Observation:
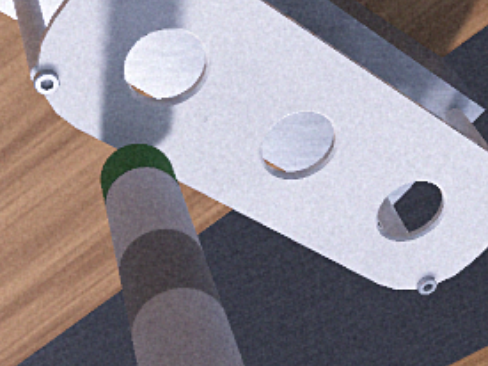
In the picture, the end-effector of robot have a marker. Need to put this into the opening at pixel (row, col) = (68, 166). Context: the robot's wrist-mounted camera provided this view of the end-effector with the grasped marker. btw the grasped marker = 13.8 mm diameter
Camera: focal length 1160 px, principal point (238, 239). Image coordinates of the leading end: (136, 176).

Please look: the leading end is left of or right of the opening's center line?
Left
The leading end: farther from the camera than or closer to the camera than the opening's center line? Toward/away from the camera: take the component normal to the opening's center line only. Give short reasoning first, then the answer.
Leading end at (136, 176), opening at (166, 68)
Gap along the axis ≈ 5.2 mm
Pushed straight in, it lands at (131, 160)
Its miss has a component of 74.9 px farther from the camera
Scale that way ≈ 4.43 px/mm
Offset = 74.9 / 4.43 = 16.9 mm
Answer: Farther
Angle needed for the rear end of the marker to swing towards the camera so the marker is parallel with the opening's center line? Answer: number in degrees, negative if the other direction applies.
-15
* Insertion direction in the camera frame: [-0.26, -0.63, 0.74]
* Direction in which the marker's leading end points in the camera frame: [-0.18, -0.42, 0.89]
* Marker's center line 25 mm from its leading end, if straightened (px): (164, 262)
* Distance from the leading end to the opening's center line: 20.7 mm
